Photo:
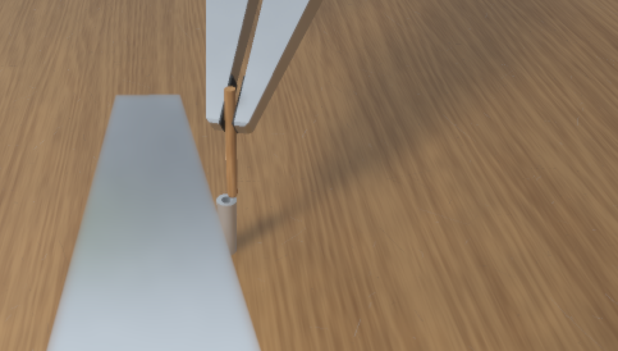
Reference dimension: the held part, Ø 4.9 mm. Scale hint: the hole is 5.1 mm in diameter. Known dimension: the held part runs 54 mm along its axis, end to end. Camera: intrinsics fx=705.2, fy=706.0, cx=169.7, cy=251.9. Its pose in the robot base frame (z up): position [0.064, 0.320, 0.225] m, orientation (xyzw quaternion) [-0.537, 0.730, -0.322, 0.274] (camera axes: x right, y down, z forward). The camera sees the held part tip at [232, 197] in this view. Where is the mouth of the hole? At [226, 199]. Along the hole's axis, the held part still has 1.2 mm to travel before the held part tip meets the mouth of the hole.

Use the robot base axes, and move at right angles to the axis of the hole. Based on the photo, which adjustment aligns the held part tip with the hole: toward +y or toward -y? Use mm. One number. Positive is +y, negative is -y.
3

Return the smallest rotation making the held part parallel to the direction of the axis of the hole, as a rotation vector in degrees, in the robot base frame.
[1, -3, 0]

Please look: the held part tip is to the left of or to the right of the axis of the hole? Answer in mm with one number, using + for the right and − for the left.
3

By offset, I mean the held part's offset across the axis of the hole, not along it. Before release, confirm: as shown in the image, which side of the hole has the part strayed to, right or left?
Right

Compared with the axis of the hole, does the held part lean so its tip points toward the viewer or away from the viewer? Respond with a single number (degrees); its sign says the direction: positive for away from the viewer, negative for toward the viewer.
-2.5

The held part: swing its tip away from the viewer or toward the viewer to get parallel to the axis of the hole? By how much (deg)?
Away, 2.5°

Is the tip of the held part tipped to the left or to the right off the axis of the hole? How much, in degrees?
Right, 1.5°

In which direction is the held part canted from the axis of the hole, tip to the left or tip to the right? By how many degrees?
Right, 1.5°

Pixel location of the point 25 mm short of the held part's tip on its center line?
[231, 149]

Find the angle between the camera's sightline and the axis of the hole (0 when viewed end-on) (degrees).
54.0°

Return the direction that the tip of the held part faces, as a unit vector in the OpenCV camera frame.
[0.08, 0.79, 0.61]

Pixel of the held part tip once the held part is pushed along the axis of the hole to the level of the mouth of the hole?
[232, 199]
